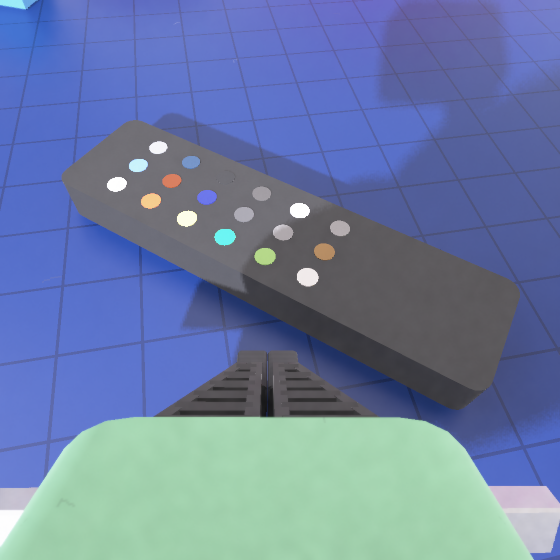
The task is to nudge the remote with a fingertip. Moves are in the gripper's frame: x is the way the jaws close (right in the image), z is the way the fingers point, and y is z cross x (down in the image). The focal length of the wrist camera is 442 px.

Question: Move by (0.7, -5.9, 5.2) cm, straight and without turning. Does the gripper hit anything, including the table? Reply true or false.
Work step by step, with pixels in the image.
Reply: Path of the gripper's tip: (267, 367) to (288, 151)
Height above the table: 1.2 cm to 2.7 cm
After 1.9 cm, a finger hits the remote at (299, 302).
Answer: true

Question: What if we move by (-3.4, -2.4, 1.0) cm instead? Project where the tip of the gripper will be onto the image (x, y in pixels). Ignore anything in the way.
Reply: (152, 278)

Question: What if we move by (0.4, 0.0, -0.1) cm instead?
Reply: (281, 369)
